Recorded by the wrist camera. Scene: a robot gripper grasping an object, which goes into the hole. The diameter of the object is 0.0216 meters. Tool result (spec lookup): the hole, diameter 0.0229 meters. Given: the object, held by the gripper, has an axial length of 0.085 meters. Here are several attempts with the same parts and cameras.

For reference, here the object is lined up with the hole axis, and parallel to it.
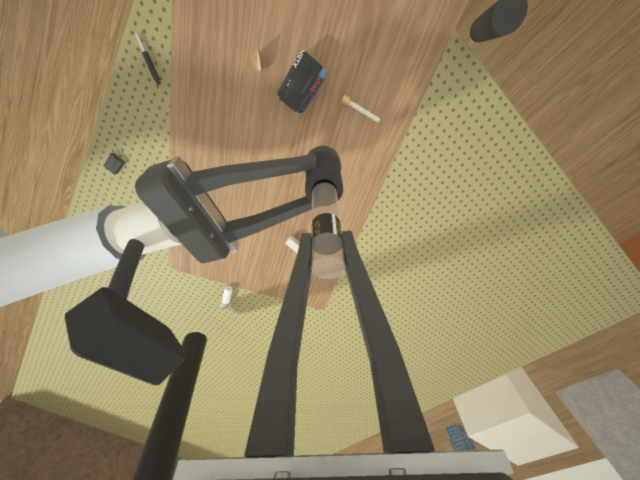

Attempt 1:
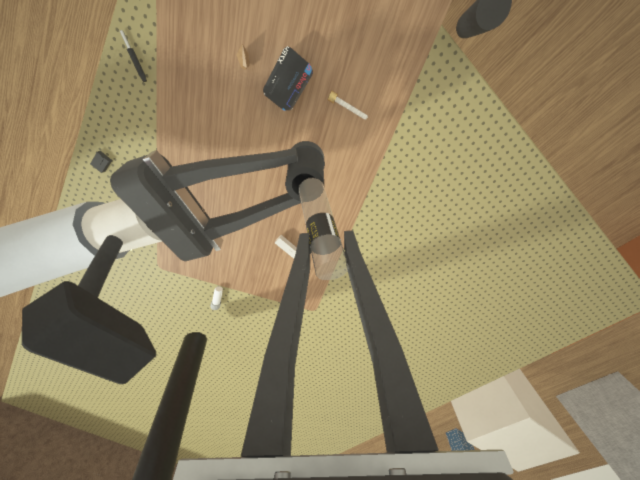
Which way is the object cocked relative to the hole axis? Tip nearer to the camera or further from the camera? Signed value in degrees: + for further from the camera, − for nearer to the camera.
-6
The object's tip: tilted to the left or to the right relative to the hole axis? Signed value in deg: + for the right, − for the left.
-10
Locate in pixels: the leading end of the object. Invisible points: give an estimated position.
[311, 188]
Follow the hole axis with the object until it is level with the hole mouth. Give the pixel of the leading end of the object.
[311, 185]
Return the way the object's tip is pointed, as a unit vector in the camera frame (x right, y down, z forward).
[-0.18, -0.75, 0.64]

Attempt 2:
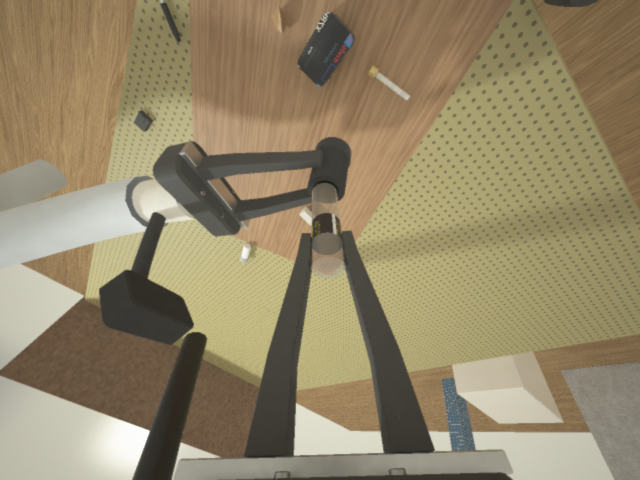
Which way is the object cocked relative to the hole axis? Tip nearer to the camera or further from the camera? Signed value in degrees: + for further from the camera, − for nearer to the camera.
14
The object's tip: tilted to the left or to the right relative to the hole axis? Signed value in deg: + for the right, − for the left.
-8
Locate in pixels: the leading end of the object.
[324, 193]
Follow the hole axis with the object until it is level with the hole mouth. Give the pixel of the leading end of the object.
[325, 188]
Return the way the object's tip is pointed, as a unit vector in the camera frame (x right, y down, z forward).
[-0.02, -0.69, 0.72]

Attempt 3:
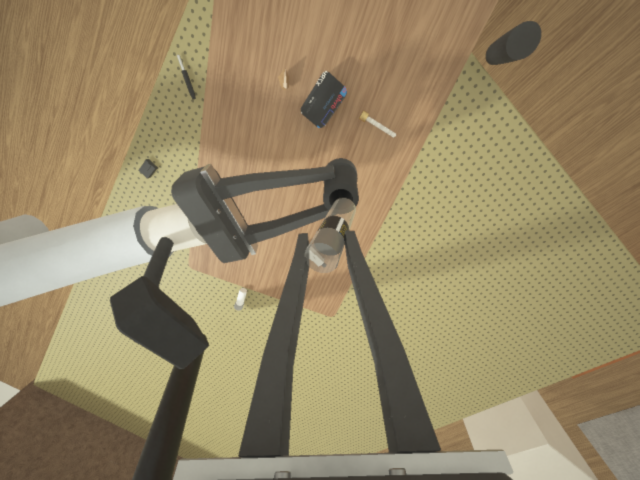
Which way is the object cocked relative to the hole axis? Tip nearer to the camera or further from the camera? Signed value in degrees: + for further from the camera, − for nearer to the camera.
14
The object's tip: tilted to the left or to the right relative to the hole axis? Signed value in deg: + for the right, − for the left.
10
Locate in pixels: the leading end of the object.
[344, 209]
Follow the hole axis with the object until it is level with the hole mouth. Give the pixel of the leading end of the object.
[343, 200]
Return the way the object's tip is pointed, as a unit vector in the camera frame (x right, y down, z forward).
[0.25, -0.46, 0.85]

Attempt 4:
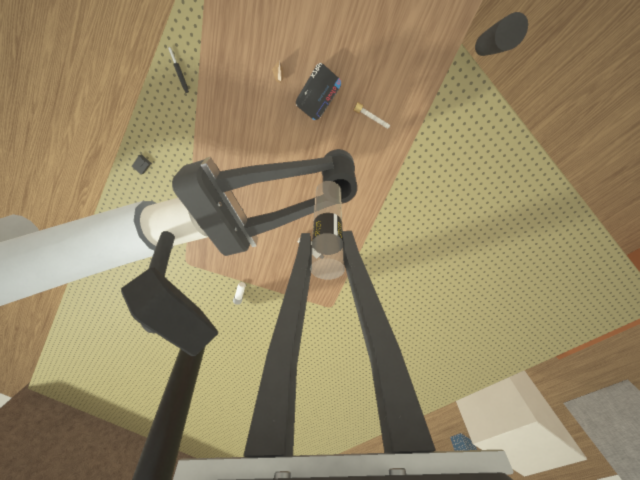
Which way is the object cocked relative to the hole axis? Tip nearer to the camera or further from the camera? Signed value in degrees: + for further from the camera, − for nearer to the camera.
-3
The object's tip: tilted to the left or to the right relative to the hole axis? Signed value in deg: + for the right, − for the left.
2
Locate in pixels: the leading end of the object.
[328, 191]
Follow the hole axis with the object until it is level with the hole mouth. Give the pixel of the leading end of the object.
[327, 177]
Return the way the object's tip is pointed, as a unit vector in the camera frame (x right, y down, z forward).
[0.03, -0.72, 0.70]
